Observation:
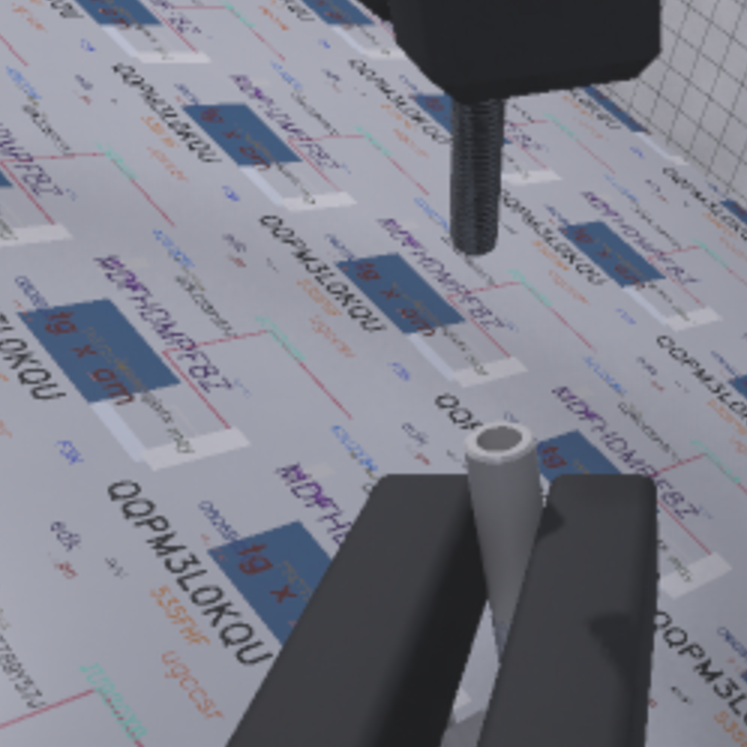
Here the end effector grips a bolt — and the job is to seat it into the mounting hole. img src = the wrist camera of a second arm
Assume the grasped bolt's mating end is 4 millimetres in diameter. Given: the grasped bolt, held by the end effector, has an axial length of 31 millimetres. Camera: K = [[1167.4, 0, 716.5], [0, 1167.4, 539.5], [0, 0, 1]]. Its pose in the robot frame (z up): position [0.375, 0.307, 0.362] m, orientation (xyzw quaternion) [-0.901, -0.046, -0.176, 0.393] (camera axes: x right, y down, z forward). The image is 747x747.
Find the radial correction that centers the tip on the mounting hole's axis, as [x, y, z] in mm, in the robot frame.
[-0.1, -1.5, 0.1]

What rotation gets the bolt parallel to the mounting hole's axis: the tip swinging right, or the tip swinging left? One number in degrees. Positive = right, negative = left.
+6

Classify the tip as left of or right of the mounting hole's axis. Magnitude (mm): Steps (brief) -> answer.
Tip at (474, 239), mounting hole at (499, 439)
Gap along the axis ≈ 19.3 mm
Pushed straight in, it lands at (500, 430)
Its miss has a component of 2.7 px right
Scale that way ≈ 10.74 px/mm
Offset = 2.7 / 10.74 = 0.3 mm
Answer: right, 0.3 mm

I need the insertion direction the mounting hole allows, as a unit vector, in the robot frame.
[0.35, -0.08, -0.93]

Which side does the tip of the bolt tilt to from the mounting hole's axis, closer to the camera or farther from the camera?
farther

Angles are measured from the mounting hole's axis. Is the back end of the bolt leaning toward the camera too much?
Yes

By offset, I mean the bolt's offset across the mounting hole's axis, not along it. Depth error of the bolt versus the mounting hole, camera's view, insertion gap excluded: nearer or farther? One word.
farther

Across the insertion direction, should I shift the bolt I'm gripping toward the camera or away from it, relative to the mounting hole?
I should shift it toward the camera.

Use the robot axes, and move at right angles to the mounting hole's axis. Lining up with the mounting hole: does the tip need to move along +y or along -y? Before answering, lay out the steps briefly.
Move right ≈ -0.3 mm, along [0.93, 0.16, 0.33]
Move farther from the camera ≈ -1.5 mm, along [-0.12, 0.98, -0.13]
y: -0.3 × 0.16 + -1.5 × 0.98 = -1.5 mm
Answer: -y
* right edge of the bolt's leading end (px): (497, 238)
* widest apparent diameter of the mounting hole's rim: 46 px
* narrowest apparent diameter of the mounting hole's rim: 25 px
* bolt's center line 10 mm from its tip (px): (476, 152)
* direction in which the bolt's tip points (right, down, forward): [-0.20, 0.44, 0.87]
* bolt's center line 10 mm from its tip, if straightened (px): (457, 120)
